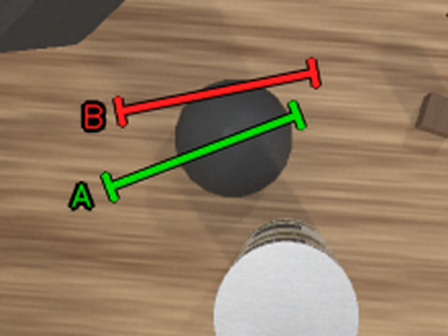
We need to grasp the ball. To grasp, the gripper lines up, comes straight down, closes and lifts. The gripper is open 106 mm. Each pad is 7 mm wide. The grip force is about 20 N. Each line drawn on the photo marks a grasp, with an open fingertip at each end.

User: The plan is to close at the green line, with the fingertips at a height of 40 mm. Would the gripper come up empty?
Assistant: No
